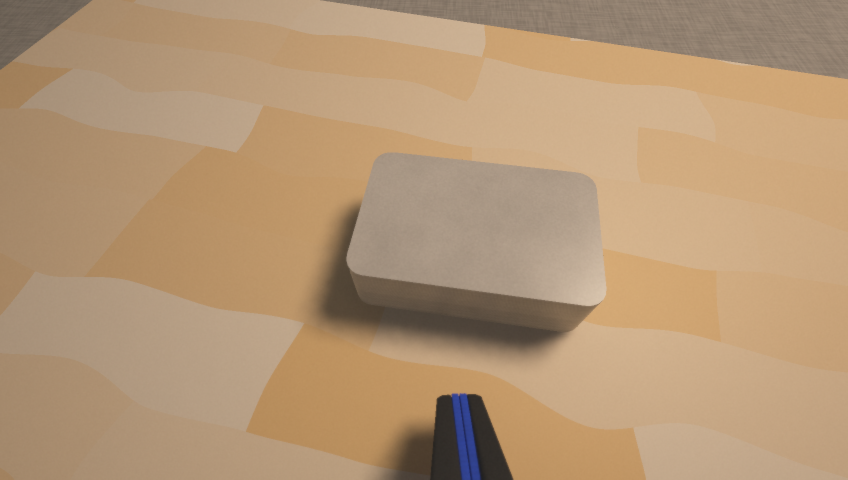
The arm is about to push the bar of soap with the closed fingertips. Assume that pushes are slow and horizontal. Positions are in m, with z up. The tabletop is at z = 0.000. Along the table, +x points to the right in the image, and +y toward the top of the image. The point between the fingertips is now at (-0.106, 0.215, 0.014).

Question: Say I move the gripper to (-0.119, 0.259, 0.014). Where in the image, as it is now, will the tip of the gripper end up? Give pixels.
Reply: (412, 265)

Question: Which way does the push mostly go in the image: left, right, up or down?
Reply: up

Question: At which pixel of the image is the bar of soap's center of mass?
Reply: (474, 238)

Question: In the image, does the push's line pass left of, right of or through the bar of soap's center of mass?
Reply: Left of it

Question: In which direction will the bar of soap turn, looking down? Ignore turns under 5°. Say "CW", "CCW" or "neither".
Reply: CW
